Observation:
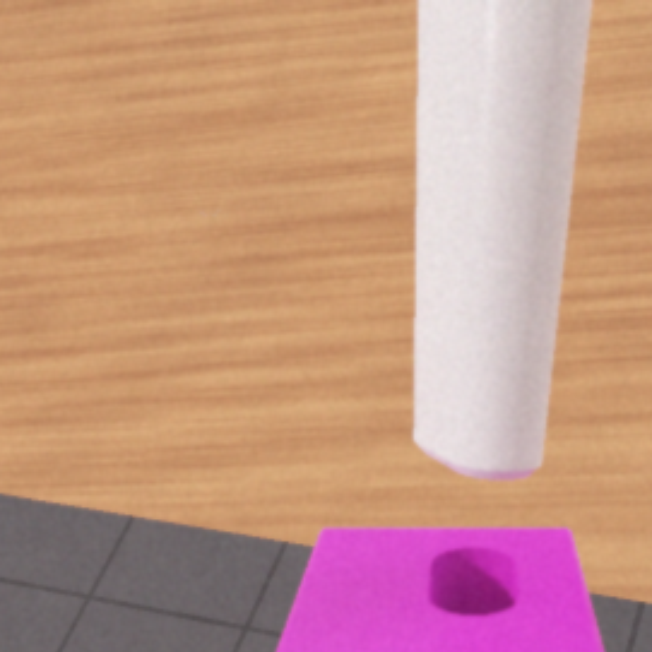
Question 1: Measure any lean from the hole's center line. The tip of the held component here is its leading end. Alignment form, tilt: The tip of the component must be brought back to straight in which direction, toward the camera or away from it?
The tip must be brought back 5° away from the camera.
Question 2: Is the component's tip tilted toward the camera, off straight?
Yes.
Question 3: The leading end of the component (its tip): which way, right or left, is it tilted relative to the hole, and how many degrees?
Left, 3°
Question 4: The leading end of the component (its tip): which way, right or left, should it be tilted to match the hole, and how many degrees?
Right, 3°
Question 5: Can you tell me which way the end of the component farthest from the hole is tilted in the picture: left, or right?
Right
